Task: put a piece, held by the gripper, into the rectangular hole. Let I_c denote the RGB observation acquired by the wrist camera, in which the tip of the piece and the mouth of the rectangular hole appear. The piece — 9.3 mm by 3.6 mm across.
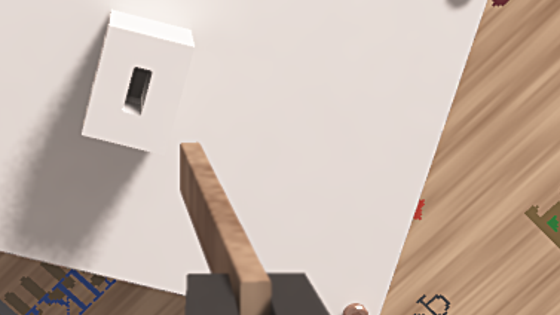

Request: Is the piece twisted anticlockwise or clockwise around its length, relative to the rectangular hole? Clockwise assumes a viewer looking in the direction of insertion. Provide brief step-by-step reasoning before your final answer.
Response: Across its leading end, its midline runs from [179, 168] to [200, 167]
Matched to the rectangular hole, that would run from [180, 165] to [200, 170]
So it's rolled about 15° anticlockwise
Final answer: Anticlockwise
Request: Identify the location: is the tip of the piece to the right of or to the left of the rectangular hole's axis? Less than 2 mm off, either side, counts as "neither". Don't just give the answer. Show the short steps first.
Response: Leading end at [190, 168], rectangular hole at [137, 91]
Gap along the axis ≈ 27.1 mm
Pushed straight in, it lands at [184, 127]
Its miss has a component of 47.0 px to the right
Scale that way ≈ 5.06 px/mm
Offset = 47.0 / 5.06 = 9.3 mm
Final answer: Right
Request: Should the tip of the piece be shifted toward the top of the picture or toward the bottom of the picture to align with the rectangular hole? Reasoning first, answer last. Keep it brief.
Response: Leading end at [190, 168], rectangular hole at [137, 91]
Gap along the axis ≈ 27.1 mm
Pushed straight in, it lands at [184, 127]
Its miss has a component of 35.5 px toward the bottom of the picture
Scale that way ≈ 4.9 px/mm
Offset = 35.5 / 4.9 = 7.2 mm
Final answer: Up
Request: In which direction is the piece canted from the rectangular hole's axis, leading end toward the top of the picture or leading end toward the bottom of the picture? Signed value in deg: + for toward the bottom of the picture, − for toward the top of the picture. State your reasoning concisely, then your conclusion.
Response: Leading end at [190, 168]
50 mm back along its center line: [234, 269]
If it were straight, that would be at [206, 282]
The difference has a component of 12.5 px toward the top of the picture
At about 7.04 px/mm, that's 12.5 / 7.04 = 1.8 mm
Its tail end leans asin(1.8 / 50) = 2° that way, so its leading end points toward the bottom of the picture
Final answer: 2
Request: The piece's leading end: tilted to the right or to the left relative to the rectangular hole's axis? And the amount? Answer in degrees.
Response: Left, 4 degrees
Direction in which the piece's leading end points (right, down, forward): [-0.06, -0.23, 0.97]
